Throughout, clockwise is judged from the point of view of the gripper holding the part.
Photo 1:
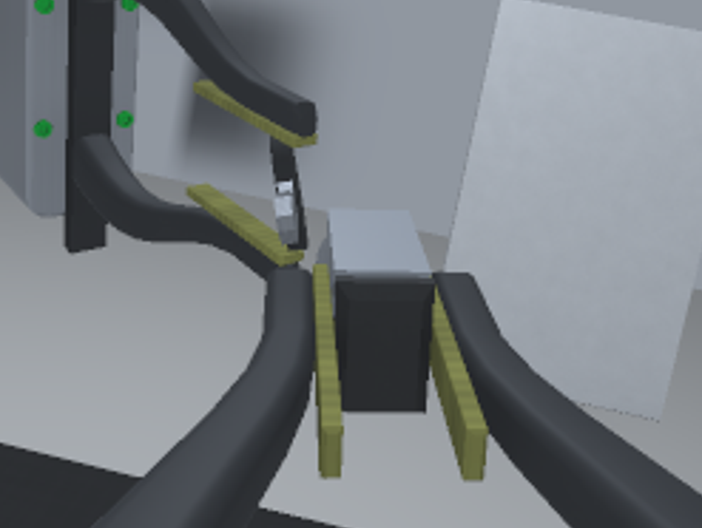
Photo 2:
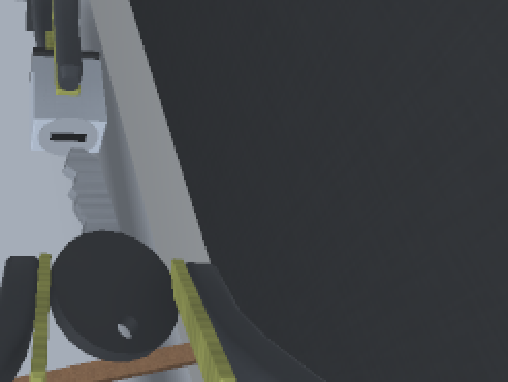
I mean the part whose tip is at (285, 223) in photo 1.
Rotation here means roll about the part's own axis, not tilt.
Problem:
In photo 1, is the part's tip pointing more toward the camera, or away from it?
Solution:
Toward
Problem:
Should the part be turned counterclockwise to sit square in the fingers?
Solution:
Yes
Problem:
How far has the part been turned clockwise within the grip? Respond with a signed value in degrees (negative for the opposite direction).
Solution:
16
